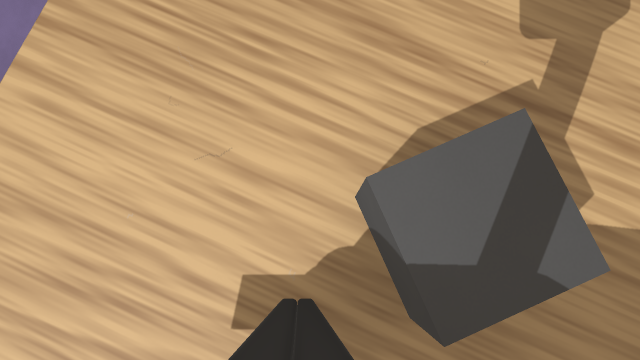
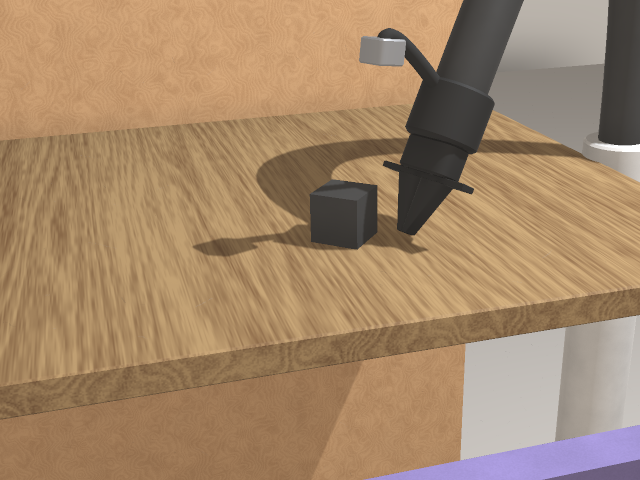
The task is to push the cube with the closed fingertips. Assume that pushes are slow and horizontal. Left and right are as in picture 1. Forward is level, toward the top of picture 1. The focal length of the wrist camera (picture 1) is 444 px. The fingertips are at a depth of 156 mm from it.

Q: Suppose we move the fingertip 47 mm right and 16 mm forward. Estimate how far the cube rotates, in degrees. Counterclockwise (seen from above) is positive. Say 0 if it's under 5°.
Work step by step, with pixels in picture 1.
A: The push goes from (297, 316) to (429, 270).
In picture 1, it goes mostly right.
The center of mass is at (459, 226). Projected to the push's height, it's at (448, 228).
The push's line passes below the center of mass.
Pushing right, below the center of mass, turns it counterclockwise.
Answer: 29

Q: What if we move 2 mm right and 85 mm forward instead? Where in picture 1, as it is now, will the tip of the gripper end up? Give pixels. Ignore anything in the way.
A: (304, 84)

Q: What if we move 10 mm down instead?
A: (299, 311)
